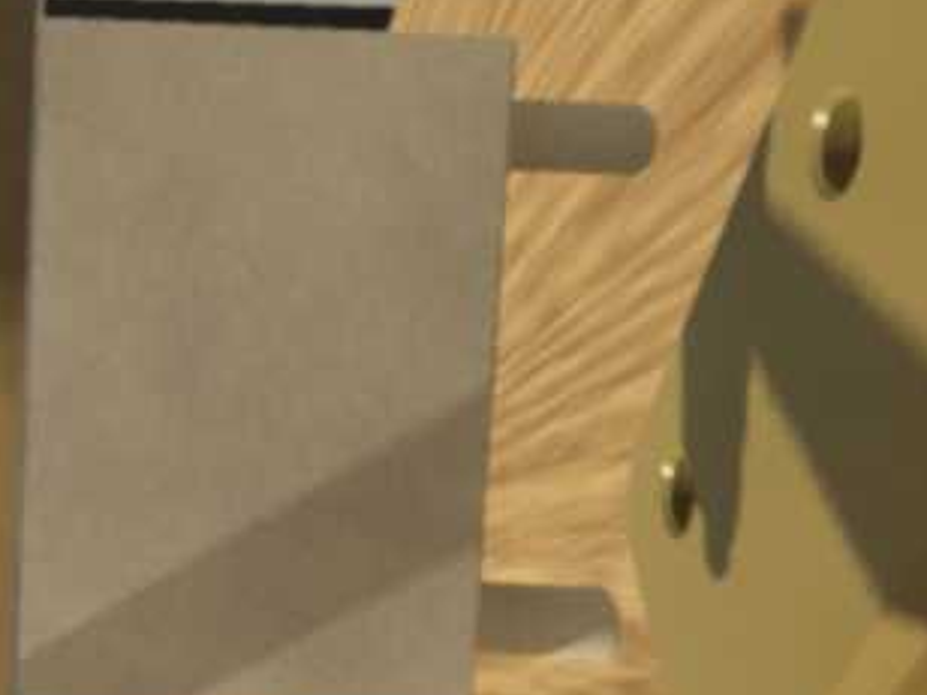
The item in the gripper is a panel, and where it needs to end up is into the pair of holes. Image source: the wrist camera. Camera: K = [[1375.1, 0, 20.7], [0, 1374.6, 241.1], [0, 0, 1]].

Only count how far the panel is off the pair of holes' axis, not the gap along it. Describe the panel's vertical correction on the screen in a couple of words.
Move it up
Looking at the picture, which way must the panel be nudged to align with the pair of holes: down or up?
Up
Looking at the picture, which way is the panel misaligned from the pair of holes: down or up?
Down
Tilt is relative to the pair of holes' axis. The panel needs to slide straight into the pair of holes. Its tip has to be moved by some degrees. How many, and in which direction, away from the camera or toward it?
5 degrees, toward the camera.
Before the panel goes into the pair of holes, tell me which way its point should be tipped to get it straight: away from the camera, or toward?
Toward
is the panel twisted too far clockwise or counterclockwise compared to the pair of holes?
counterclockwise
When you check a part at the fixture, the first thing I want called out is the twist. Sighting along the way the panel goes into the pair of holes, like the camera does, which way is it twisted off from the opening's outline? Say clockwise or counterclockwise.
counterclockwise
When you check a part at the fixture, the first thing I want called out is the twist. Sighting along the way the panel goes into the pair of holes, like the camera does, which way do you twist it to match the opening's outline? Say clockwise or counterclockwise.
clockwise
